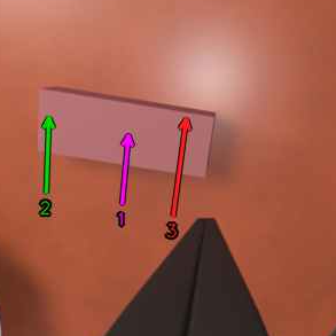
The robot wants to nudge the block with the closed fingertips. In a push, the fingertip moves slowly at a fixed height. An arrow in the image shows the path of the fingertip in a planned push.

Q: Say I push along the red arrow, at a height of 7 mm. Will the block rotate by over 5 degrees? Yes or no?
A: Yes

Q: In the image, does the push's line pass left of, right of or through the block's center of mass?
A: Right of it

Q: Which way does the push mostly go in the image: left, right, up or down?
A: up
